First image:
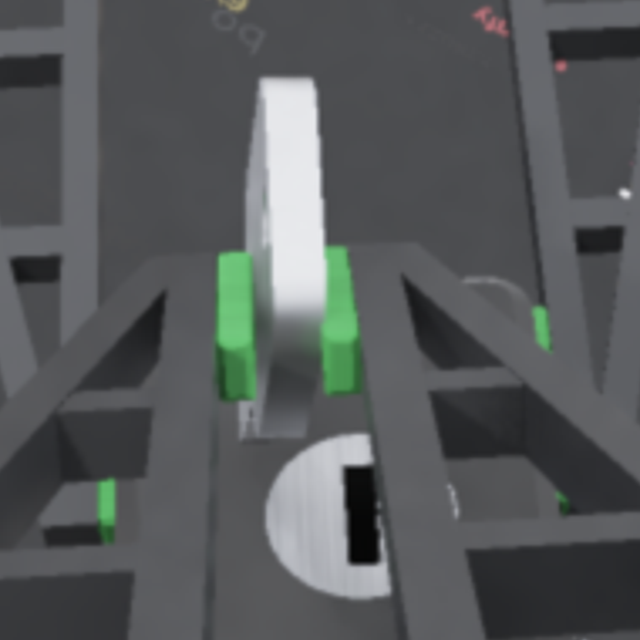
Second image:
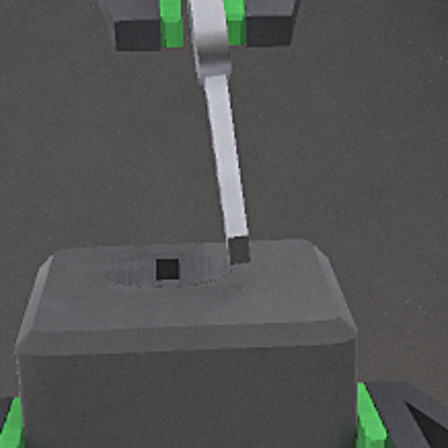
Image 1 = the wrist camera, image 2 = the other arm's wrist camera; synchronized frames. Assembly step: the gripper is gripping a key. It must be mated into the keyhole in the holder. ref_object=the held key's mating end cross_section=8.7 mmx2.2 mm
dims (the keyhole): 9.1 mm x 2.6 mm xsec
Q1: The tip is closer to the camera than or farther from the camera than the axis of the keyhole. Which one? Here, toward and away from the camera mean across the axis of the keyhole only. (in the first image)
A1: farther

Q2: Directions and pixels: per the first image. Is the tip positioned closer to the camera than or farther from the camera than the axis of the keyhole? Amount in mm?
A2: farther, 6.9 mm

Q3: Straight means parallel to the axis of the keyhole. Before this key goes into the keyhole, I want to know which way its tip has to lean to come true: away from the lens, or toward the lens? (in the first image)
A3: Toward the lens

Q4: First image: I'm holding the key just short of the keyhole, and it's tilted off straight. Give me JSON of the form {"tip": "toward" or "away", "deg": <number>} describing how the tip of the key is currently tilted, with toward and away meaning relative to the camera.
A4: {"tip": "away", "deg": 12}

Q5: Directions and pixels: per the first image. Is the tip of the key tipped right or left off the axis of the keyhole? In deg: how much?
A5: left, 6 degrees

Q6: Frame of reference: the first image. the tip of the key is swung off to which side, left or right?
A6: left
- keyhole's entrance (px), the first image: [361, 514]
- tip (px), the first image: [254, 428]
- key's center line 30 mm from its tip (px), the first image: [284, 254]
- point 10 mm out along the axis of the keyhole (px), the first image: [360, 442]
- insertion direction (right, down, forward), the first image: [0.00, 0.58, 0.82]
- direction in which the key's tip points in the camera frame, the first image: [-0.12, 0.40, 0.91]
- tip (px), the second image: [240, 263]
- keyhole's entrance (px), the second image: [167, 269]
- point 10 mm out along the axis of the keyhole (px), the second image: [163, 180]
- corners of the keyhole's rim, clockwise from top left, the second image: [156, 259], [179, 258], [179, 279], [156, 280]
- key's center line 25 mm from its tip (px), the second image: [206, 21]
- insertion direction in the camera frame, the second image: [0.03, 0.91, 0.42]
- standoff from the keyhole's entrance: 2.2 mm
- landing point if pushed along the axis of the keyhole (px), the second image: [240, 283]
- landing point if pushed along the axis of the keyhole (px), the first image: [255, 444]

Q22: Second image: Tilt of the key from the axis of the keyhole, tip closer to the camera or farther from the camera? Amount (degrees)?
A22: closer, 12 degrees

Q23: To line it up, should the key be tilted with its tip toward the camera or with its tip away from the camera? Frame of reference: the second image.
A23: Tilt it 12° with its tip away from the camera.
